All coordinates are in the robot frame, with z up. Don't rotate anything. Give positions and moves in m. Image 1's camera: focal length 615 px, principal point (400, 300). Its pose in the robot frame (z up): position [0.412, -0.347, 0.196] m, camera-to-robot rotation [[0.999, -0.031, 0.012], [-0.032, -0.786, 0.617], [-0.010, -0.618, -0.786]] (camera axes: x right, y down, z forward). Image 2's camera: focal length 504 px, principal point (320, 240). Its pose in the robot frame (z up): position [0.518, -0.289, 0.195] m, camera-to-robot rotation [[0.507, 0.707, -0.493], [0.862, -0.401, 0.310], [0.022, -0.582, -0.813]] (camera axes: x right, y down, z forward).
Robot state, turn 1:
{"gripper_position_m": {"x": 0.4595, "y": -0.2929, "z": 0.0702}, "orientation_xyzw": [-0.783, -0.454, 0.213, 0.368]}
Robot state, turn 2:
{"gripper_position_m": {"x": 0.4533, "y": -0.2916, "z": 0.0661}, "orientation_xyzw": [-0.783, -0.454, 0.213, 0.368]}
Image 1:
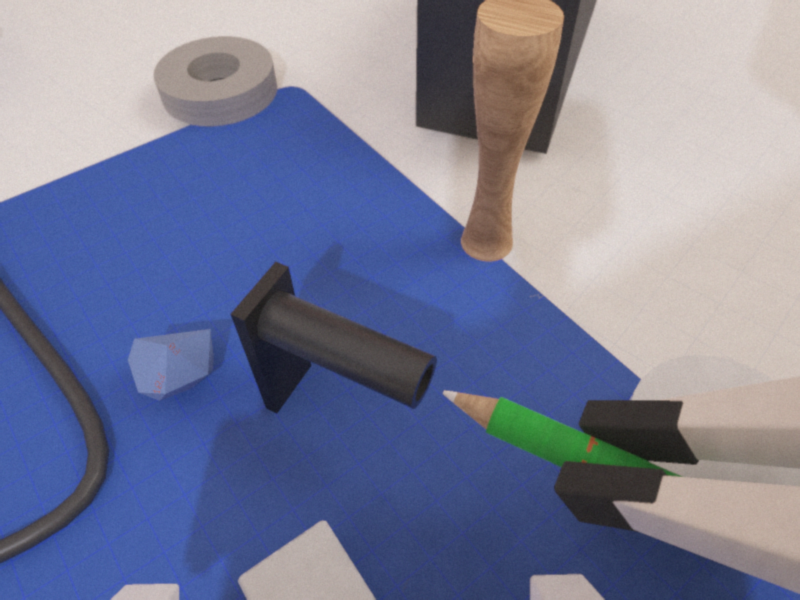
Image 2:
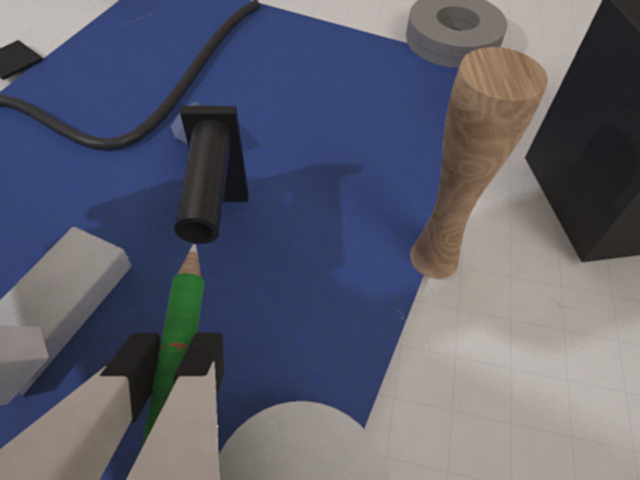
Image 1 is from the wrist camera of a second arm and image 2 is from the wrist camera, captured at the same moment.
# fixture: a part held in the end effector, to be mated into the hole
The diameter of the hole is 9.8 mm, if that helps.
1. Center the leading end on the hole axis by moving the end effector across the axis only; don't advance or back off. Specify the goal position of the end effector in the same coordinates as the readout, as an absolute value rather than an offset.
{"x": 0.4534, "y": -0.2915, "z": 0.0664}
